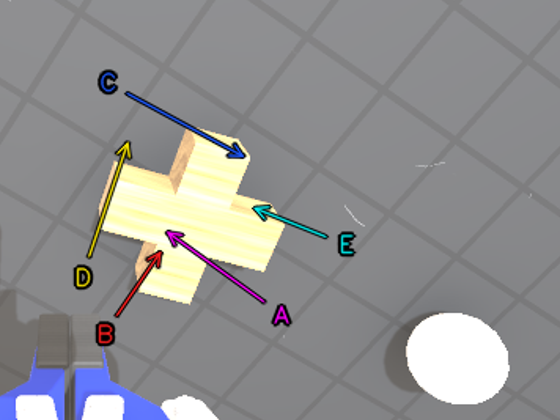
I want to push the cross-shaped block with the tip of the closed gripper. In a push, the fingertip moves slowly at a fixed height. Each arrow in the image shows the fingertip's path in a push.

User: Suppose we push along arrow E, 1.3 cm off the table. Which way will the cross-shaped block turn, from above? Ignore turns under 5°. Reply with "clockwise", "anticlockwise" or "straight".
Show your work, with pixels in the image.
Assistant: The push goes from (326, 236) to (255, 208).
In the image, it goes mostly left.
The center of mass is at (188, 216).
The push's line passes above the center of mass.
Pushing left, above the center of mass, turns it counterclockwise.
Answer: anticlockwise
